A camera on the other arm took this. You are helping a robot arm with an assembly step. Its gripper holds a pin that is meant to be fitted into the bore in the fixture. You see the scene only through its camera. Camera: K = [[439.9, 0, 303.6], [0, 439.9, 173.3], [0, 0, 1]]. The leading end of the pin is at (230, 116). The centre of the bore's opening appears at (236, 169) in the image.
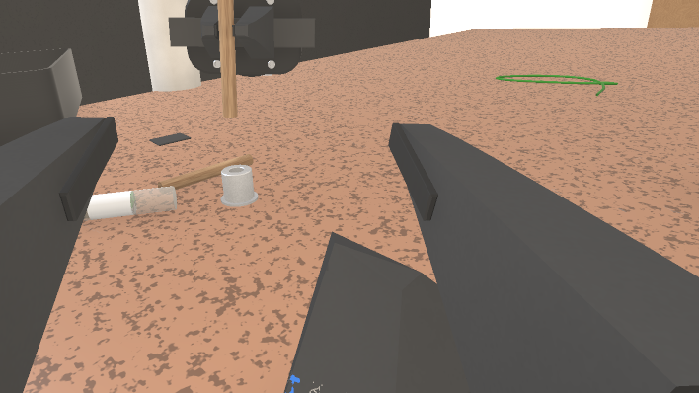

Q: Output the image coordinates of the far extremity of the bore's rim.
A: (236, 167)
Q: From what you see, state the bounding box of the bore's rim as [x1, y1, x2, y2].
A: [228, 167, 243, 172]
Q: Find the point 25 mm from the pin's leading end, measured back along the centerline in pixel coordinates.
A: (228, 66)
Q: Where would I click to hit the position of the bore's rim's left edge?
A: (228, 170)
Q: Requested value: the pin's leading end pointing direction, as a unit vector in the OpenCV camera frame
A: [-0.01, 0.96, 0.29]
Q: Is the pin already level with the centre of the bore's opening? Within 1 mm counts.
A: no
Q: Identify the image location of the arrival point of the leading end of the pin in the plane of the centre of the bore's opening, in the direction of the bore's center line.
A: (236, 170)
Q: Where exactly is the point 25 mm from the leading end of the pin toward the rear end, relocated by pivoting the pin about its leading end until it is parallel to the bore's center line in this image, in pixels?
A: (224, 66)
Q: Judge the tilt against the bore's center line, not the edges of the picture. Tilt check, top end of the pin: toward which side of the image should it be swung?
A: Left
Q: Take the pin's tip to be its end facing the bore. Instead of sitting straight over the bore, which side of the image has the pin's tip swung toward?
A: Left
